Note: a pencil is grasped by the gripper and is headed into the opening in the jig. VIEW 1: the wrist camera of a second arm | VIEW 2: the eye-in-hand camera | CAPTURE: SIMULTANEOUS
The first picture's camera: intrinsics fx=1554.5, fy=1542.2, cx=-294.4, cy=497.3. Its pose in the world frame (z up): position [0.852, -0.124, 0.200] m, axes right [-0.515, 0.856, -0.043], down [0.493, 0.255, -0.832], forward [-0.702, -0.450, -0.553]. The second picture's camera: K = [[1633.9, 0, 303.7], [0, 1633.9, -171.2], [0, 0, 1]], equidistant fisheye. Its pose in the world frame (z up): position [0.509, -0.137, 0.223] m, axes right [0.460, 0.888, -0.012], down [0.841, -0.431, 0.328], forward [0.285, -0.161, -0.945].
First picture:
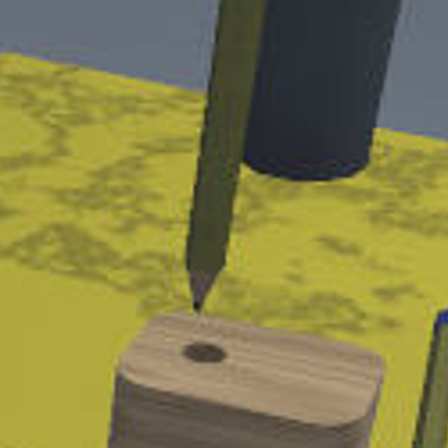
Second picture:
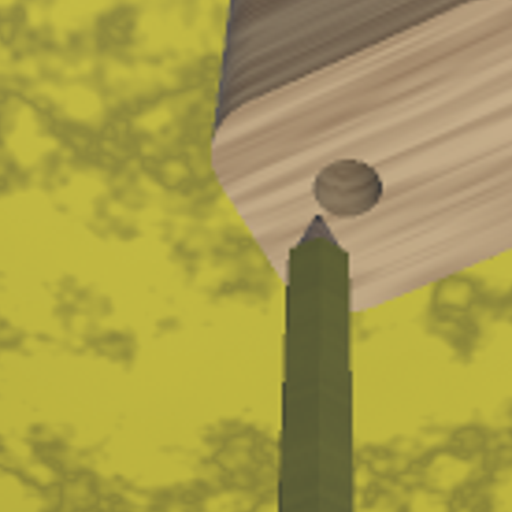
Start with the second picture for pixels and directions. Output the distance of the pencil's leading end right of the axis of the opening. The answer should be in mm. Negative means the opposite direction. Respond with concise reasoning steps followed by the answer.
Leading end at (318, 217), opening at (347, 188)
Gap along the axis ≈ 6.9 mm
Pushed straight in, it lands at (318, 185)
Its miss has a component of 29.1 px left
Scale that way ≈ 8.8 px/mm
Offset = 29.1 / 8.8 = 3.3 mm
Answer: -3.3
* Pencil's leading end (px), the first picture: (196, 311)
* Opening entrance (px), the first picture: (203, 353)
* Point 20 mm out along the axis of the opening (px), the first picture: (219, 251)
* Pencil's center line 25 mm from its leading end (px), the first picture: (216, 179)
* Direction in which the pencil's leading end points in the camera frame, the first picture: [0.04, 0.83, 0.55]
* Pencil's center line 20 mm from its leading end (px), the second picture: (317, 324)
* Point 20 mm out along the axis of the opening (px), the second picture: (349, 289)
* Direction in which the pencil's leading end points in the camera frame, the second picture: [0.01, -0.33, 0.94]
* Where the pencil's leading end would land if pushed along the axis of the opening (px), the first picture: (191, 345)

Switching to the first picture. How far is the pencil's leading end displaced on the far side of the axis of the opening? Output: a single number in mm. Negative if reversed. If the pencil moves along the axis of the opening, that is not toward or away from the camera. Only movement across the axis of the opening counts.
2.5
